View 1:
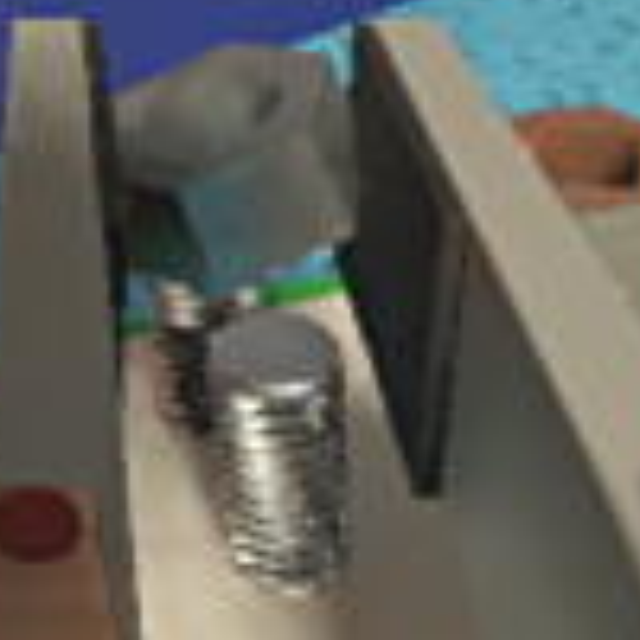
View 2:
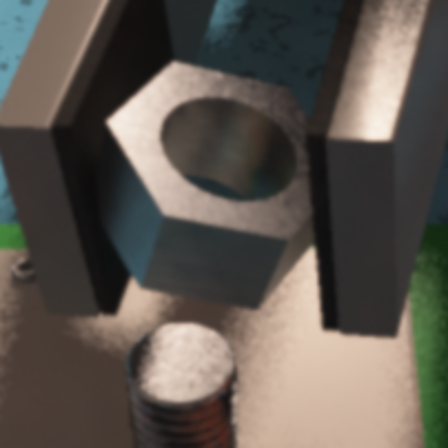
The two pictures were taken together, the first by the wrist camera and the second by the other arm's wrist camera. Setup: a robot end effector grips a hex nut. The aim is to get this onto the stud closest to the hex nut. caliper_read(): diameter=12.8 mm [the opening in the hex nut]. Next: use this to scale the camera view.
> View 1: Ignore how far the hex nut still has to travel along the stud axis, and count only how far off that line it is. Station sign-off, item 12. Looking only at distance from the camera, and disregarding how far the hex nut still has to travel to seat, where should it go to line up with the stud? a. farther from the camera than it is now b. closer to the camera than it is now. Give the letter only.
a

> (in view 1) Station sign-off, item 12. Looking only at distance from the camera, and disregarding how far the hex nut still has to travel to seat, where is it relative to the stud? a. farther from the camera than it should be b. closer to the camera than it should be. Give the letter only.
b

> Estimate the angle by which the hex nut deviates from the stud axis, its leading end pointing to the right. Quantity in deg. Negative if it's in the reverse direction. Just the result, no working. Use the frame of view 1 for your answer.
16

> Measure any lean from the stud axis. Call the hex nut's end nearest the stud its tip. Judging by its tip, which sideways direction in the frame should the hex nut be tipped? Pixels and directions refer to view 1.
Left

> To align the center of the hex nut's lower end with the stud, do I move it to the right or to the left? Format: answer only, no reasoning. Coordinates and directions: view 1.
Right

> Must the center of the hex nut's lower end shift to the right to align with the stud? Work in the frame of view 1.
Yes
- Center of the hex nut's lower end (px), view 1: (249, 215)
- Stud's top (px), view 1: (274, 348)
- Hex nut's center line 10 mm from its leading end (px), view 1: (207, 114)
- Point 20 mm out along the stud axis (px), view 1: (260, 147)
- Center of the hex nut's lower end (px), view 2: (201, 225)
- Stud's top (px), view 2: (181, 361)
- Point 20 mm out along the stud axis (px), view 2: (173, 214)
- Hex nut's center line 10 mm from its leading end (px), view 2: (228, 149)
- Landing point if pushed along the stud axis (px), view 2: (204, 338)
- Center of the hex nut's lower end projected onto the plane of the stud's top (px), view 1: (261, 375)

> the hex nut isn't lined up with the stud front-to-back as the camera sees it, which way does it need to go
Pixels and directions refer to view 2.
forward, toward the camera

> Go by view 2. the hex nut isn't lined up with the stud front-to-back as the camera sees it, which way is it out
back, away from the camera
